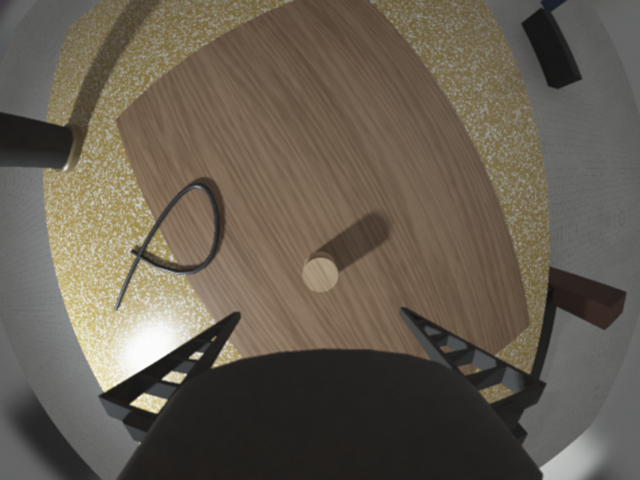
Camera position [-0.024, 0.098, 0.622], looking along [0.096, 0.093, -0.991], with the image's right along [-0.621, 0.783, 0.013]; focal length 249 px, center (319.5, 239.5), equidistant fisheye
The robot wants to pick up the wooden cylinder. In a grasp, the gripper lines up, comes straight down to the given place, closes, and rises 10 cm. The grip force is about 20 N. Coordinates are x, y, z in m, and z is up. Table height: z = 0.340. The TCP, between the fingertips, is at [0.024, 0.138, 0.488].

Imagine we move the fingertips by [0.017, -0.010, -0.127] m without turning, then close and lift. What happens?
It's held firmly, and lifts cleanly.

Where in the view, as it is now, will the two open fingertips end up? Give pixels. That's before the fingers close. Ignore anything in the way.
[258, 272] and [345, 270]

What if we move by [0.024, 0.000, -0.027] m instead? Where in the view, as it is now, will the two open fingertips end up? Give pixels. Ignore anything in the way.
[234, 321] and [365, 319]

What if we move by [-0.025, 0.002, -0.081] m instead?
[283, 258] and [390, 255]

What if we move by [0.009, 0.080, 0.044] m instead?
[338, 437] and [488, 406]

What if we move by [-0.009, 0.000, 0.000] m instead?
[248, 304] and [409, 299]
